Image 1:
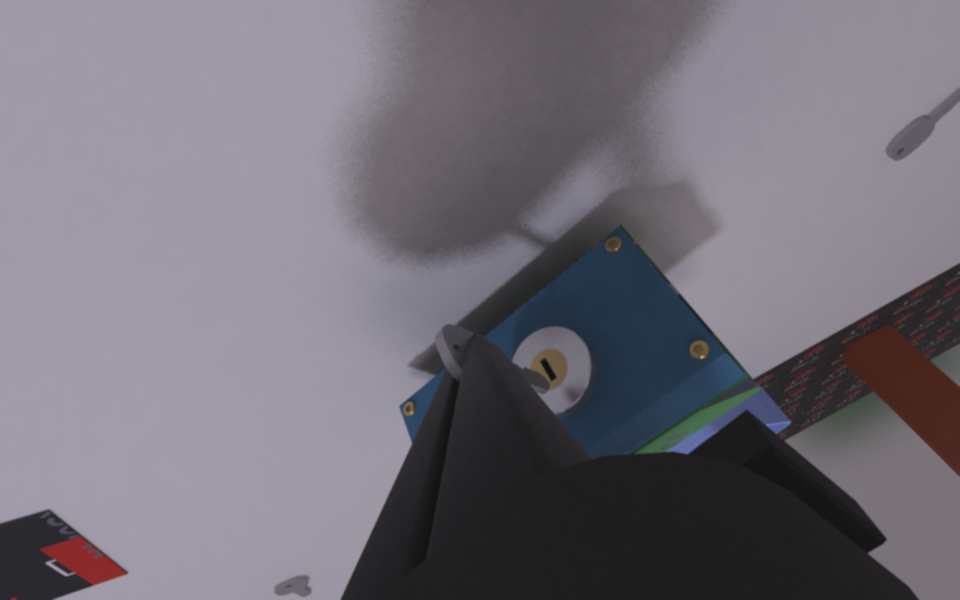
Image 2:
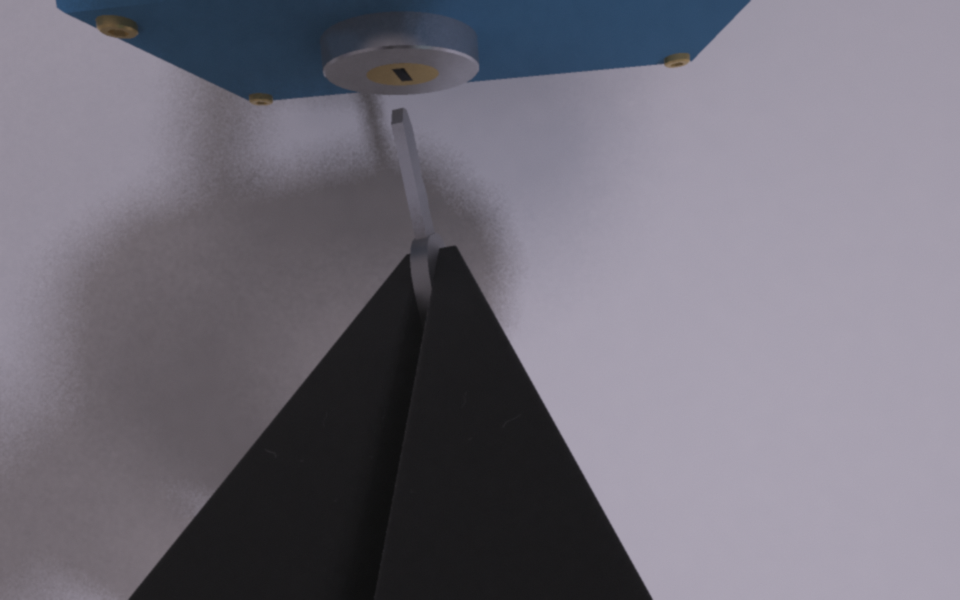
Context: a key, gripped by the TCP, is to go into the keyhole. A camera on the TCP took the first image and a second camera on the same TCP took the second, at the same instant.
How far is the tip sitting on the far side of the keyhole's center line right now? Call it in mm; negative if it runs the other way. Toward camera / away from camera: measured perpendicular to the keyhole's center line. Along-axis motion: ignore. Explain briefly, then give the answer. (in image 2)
Image 2: tip at (399,109), keyhole at (402,74)
Image 1: tip at (546,383), keyhole at (548,369)
Let g be the gap along the axis, d the offset away from image 2's camera, and s the offset to the right in image 2
s ≈ -1.2 mm
In image 2 it looks 6.0 mm out along the axis: 0.96 g + 0.28 d = 6.0
In image 1 it looks 4.4 mm across the axis (down is positive): -0.67 d + 0.74 s = 4.4
Solving: g = 8.6 mm, d = -7.9 mm
Final answer: -7.9
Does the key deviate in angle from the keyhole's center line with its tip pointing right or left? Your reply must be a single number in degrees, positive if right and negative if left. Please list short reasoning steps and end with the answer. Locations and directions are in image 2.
Tip at (399,109)
30 mm back along its center line: (432,266)
If it were straight, that would be at (412,269)
The difference has a component of 20.3 px right
At about 5.15 px/mm, that's 20.3 / 5.15 = 3.9 mm
Its rear end leans asin(3.9 / 30) = 7° that way, so its tip points left
Final answer: -7
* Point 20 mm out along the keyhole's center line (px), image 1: (518,354)
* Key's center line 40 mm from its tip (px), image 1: (458,355)
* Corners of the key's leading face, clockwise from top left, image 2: (391,110), (403,107), (406,109), (395,112)
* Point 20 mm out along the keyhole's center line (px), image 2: (410,176)
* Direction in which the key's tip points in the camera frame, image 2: [-0.19, -0.97, -0.17]
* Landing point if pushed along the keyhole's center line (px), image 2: (395,62)
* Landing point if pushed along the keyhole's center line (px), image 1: (558,389)
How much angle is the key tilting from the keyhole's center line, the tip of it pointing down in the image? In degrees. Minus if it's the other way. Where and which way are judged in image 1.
-4
